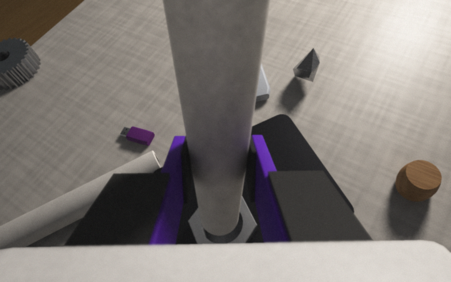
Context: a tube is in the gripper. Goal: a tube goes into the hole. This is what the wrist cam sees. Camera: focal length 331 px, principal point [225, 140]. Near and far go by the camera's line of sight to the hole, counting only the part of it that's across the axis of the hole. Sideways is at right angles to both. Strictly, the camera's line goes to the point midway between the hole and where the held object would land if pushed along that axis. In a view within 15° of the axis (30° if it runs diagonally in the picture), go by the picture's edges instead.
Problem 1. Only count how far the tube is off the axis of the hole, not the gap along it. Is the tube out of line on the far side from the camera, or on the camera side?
On the camera side, 1.9 mm.

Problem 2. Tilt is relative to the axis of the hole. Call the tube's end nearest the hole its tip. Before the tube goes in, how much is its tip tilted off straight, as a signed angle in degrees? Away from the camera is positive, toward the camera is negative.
+3°

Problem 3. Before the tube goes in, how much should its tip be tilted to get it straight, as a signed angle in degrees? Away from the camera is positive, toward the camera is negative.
-3°

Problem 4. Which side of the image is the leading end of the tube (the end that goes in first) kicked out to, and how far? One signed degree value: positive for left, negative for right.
7°

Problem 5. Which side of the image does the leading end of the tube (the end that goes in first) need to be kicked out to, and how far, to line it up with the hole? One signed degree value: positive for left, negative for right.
-7°
